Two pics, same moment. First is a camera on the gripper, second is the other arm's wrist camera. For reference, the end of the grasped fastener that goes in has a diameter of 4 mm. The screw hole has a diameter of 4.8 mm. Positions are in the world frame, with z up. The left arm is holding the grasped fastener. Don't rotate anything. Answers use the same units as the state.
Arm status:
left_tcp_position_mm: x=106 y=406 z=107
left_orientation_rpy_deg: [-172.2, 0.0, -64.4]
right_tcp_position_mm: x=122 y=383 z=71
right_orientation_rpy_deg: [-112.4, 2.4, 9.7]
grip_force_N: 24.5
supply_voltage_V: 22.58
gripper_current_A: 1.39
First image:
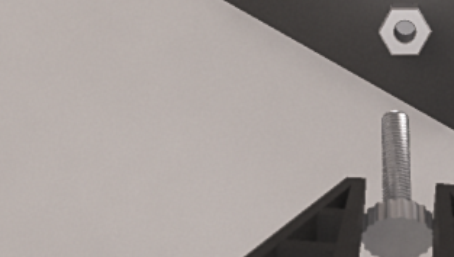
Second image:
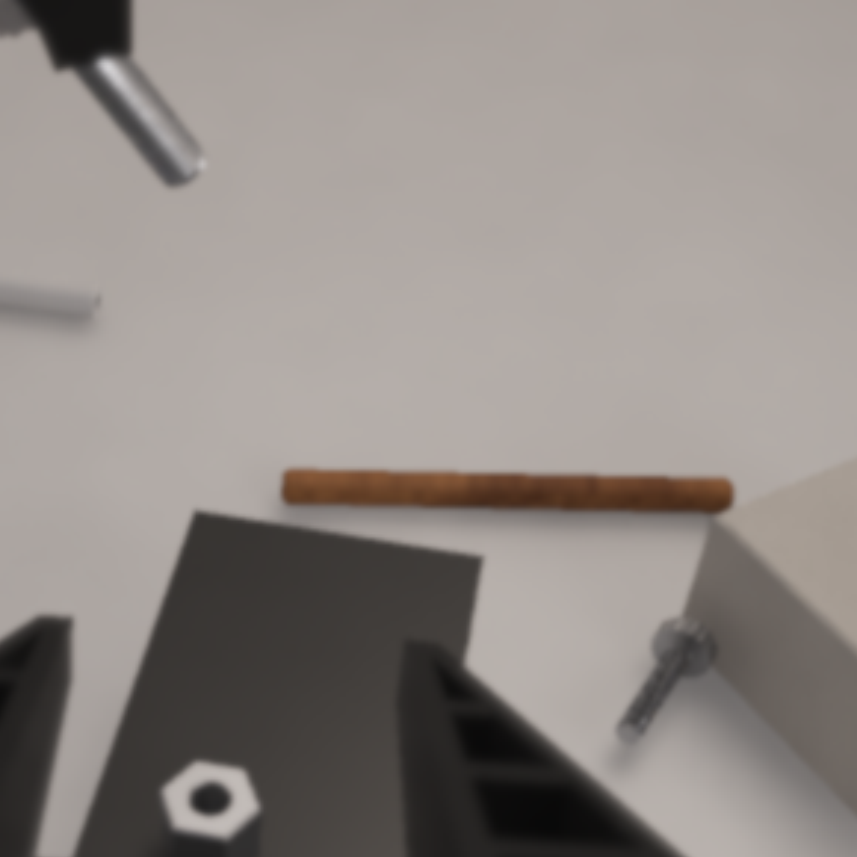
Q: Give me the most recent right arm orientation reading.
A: [-112.4, 2.4, 9.7]
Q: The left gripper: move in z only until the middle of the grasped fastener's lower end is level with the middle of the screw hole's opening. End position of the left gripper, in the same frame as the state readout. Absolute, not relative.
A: x=106 y=406 z=27
